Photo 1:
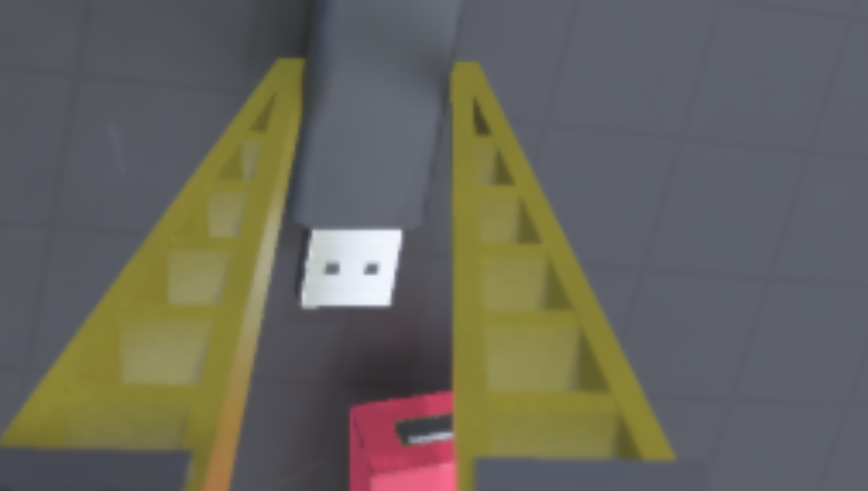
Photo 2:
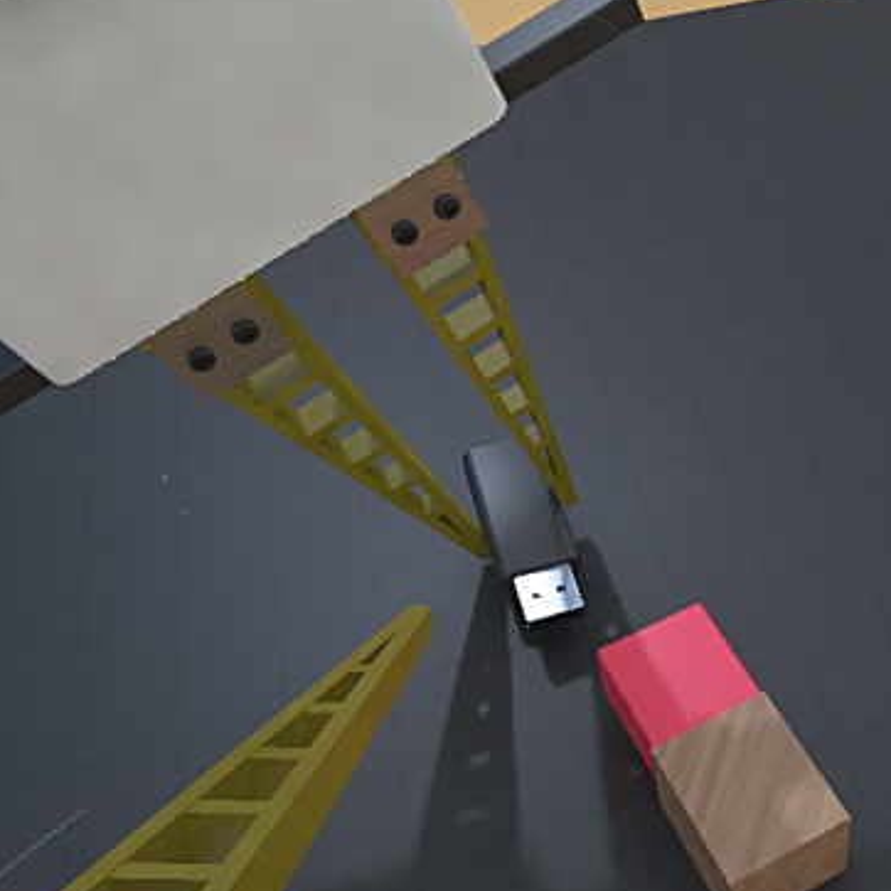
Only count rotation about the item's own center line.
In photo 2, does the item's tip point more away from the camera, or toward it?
toward

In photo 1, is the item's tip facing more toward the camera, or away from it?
away

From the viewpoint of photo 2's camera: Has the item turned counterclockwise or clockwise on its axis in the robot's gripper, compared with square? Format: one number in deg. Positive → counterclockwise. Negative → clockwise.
-17

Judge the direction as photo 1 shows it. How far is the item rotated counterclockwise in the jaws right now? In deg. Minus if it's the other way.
17

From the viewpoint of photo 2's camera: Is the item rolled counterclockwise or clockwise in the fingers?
clockwise
